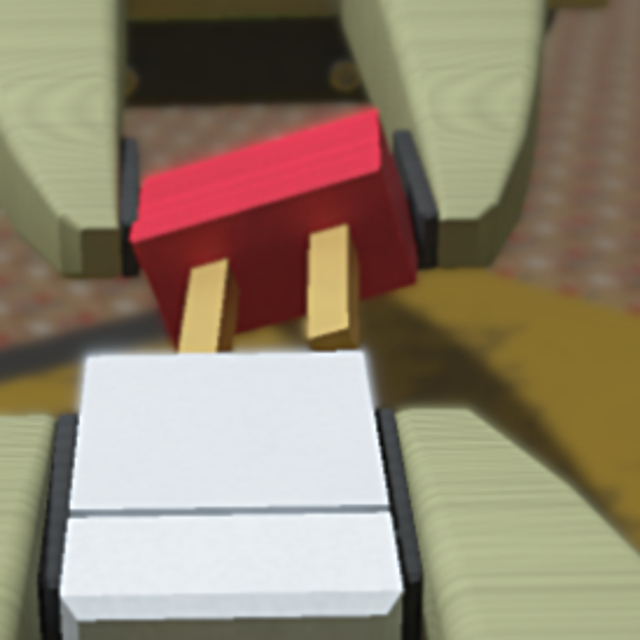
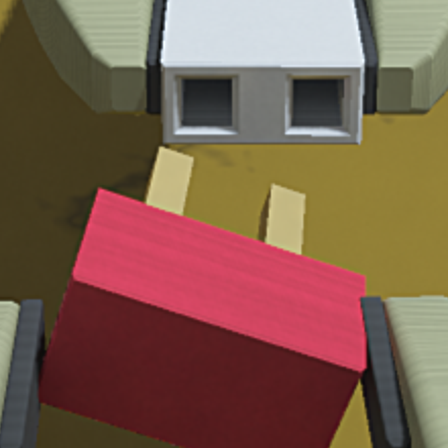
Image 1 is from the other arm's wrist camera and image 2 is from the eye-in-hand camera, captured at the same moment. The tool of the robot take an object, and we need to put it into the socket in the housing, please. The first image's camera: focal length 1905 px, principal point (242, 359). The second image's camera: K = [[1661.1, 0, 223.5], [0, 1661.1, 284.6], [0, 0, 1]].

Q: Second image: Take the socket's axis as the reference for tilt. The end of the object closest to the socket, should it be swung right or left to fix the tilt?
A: It should be swung left.
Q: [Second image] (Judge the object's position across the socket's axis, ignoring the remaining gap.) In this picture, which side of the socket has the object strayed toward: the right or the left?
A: It has strayed toward the left.
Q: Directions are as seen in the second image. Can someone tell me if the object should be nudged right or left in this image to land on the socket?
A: It should be nudged right.
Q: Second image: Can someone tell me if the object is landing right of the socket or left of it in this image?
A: It's landing left of it.
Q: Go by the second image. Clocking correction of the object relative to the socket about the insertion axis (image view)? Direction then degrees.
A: CCW 18.4 deg
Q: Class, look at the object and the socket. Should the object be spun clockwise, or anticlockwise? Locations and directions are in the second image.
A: anticlockwise
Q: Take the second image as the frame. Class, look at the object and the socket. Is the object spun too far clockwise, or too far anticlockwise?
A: clockwise
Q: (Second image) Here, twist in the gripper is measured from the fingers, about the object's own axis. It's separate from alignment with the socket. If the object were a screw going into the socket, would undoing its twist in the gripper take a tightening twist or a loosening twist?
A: It would take a loosening twist of 18.4 degrees.
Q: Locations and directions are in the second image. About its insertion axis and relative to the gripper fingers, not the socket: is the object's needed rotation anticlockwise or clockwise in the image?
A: anticlockwise
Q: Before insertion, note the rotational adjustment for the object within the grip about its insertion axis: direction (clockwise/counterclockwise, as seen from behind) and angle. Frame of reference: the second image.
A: Counterclockwise, 18.4°
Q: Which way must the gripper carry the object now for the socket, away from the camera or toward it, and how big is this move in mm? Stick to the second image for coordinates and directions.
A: Toward the camera, 3.5 mm.
